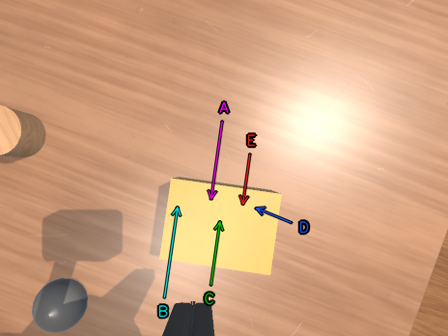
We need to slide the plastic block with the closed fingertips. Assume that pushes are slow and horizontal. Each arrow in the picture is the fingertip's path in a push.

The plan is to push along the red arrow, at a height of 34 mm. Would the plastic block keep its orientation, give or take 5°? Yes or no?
No

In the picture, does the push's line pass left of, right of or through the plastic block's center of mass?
Right of it

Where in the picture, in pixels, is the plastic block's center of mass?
(220, 221)

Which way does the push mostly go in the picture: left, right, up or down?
down

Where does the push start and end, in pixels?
From (249, 154) to (242, 203)
